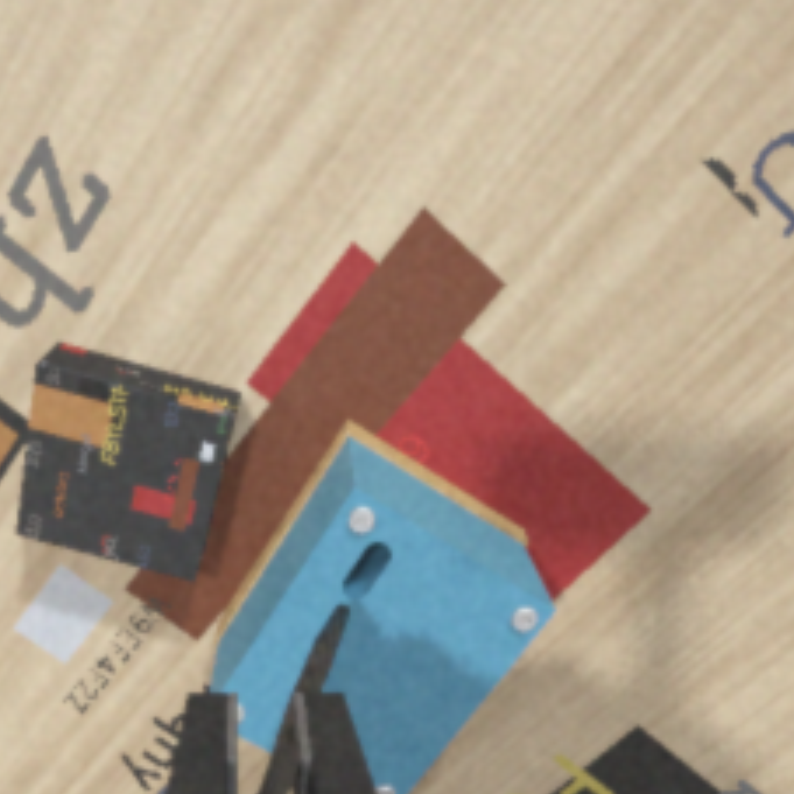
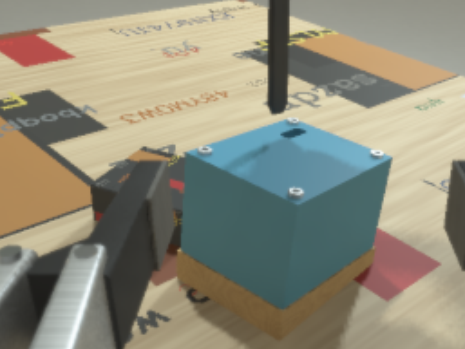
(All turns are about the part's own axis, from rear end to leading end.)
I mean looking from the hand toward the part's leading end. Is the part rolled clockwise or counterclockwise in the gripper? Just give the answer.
Clockwise
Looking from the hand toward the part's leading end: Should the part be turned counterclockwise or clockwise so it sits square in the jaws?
Counterclockwise
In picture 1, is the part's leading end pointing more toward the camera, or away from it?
Away
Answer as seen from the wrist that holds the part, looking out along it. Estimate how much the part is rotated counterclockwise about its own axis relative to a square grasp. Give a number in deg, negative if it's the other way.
-30
